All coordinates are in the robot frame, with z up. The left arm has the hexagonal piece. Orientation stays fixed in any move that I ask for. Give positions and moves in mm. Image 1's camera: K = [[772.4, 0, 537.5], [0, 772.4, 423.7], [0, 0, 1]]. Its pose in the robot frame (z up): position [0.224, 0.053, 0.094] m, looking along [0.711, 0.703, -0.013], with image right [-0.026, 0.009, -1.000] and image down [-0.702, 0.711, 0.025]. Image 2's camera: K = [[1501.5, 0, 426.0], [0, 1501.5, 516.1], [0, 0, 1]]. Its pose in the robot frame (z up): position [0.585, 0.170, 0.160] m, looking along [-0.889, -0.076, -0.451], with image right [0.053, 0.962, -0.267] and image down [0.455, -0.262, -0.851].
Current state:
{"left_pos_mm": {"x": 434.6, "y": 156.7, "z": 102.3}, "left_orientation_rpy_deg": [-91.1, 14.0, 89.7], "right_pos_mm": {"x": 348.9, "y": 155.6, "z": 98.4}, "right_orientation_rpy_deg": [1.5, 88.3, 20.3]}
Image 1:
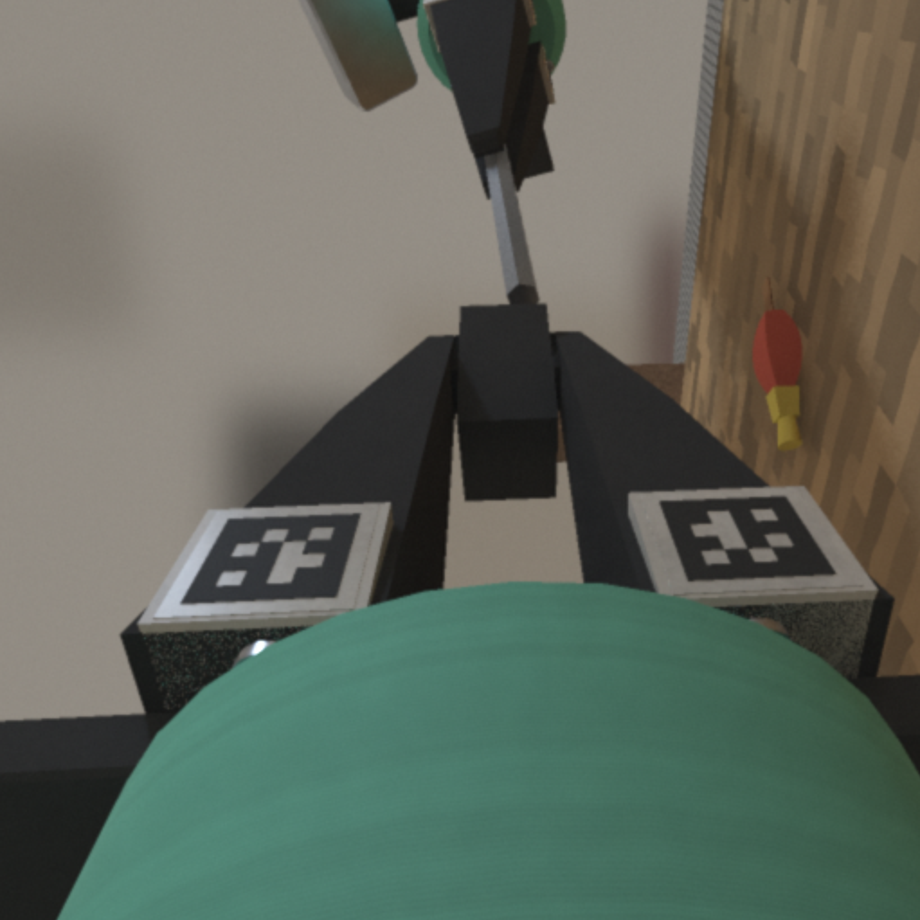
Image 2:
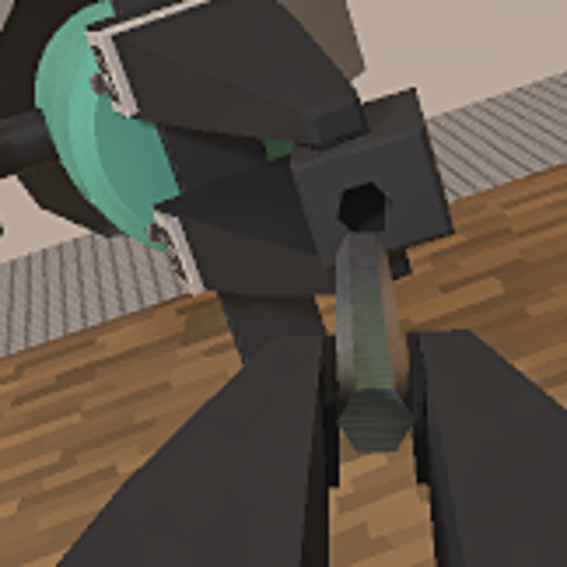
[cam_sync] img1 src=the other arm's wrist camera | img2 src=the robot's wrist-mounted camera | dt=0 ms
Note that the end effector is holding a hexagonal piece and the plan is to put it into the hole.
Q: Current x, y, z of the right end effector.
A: {"x": 348.9, "y": 155.6, "z": 98.4}

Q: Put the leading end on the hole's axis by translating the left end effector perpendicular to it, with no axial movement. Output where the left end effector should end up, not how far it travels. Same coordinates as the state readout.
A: {"x": 434.5, "y": 158.4, "z": 105.8}

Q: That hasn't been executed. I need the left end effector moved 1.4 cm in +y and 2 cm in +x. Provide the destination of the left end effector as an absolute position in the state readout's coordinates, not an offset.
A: {"x": 454.6, "y": 170.7, "z": 102.3}
